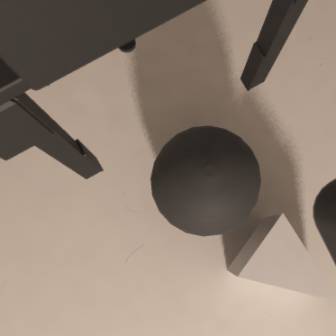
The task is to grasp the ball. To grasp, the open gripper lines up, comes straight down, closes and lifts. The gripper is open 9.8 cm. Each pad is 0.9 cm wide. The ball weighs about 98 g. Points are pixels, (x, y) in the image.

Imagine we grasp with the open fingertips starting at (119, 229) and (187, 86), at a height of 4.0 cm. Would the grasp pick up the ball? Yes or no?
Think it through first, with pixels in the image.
Way in: clear.
The fingers overlap it by 0.8 cm from their tips.
They only catch its edge, so the first finger pushes it aside.
Answer: No
